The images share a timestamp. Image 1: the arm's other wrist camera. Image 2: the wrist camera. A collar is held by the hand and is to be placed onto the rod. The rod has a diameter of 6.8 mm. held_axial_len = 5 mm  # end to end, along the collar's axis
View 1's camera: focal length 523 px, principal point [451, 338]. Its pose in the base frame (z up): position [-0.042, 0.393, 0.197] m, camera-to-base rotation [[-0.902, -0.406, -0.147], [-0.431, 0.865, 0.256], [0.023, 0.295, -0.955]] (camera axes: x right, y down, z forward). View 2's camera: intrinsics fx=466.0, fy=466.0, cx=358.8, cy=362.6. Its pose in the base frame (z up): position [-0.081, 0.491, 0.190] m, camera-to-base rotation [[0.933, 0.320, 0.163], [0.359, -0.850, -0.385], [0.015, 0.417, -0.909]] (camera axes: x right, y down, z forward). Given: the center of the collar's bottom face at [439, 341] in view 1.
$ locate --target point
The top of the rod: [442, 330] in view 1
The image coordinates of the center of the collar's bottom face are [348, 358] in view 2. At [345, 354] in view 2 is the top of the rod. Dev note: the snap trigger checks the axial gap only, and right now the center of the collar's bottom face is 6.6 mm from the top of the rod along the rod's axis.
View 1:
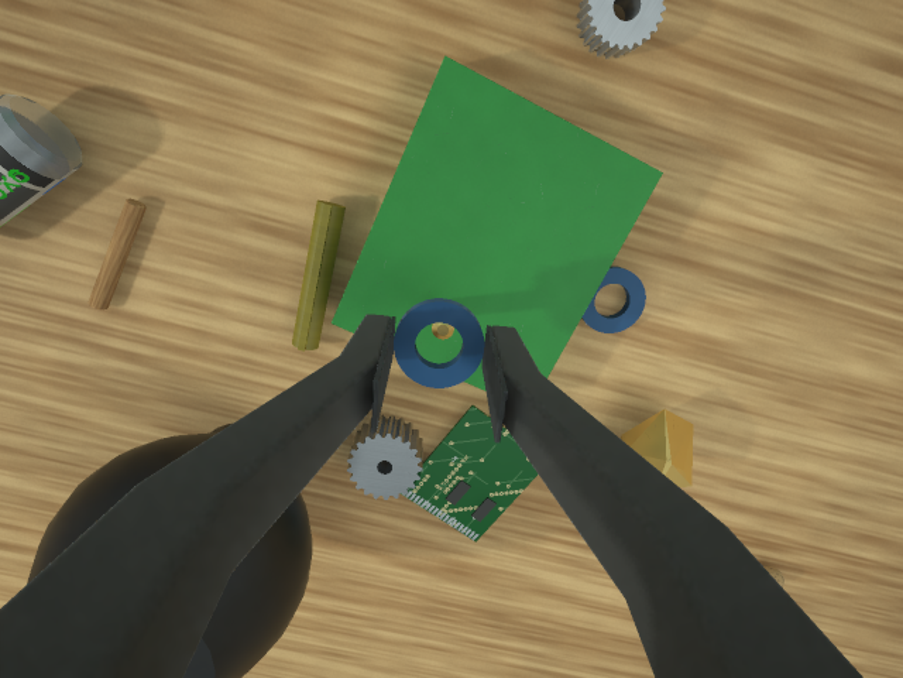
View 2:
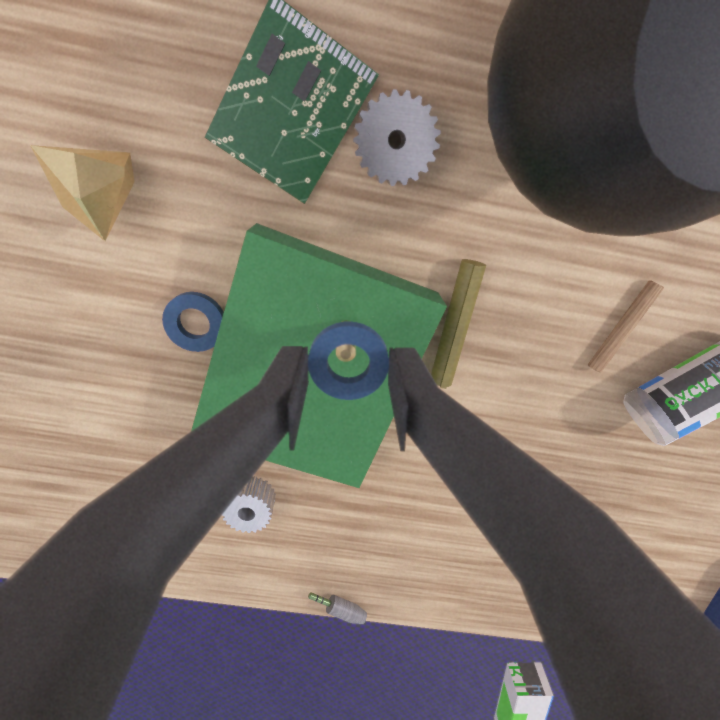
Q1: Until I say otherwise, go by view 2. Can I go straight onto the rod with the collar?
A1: Yes. It's lined up and straight, so push it straight on.
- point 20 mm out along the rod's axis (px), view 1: [443, 351]
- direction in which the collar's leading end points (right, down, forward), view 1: [-0.03, -0.29, 0.96]
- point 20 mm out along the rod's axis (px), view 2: [344, 381]
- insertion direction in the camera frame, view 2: [-0.01, -0.42, 0.91]
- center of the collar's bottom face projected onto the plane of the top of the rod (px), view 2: [348, 350]
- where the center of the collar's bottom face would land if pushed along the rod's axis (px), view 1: [439, 334]

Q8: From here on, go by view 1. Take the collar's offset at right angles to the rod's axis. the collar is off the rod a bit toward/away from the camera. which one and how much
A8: away, 1 mm

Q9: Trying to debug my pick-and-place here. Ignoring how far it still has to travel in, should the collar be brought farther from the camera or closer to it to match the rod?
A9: Closer

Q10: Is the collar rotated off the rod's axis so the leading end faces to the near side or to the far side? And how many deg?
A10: 0°
